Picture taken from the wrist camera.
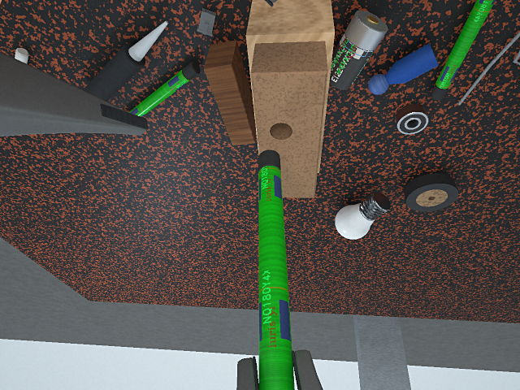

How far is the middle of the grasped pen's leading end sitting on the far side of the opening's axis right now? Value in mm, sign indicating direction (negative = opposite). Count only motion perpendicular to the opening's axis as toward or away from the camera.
8.1
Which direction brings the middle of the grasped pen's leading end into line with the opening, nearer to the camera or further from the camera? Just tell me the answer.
nearer
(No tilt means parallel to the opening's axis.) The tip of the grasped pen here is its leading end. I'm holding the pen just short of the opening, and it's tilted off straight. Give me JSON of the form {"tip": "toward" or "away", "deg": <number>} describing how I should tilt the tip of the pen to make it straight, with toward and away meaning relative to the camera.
{"tip": "toward", "deg": 5}
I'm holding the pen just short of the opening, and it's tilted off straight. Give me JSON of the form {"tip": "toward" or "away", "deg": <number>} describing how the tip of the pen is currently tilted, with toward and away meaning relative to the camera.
{"tip": "away", "deg": 5}
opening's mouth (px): x=281, y=131
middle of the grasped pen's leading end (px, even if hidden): x=269, y=156
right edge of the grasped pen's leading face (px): x=277, y=156
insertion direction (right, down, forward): [0.07, -0.81, 0.59]
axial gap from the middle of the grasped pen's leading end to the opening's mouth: 10.0 mm
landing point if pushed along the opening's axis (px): x=270, y=142
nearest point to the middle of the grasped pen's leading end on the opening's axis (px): x=280, y=145
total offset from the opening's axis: 9.6 mm
